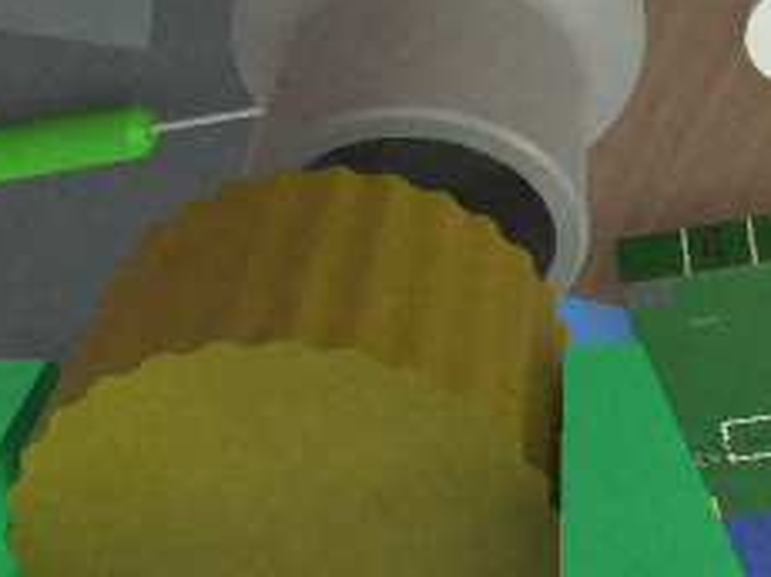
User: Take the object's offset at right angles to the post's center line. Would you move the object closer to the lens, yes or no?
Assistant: No
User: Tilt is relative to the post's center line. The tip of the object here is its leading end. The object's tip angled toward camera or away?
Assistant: away
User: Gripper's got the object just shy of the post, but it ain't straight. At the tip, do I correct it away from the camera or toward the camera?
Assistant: Toward
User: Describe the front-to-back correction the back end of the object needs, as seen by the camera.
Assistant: Leaning away from the camera
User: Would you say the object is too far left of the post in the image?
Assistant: Yes
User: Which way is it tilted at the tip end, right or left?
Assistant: right
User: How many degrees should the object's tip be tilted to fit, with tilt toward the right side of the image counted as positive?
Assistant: -2°
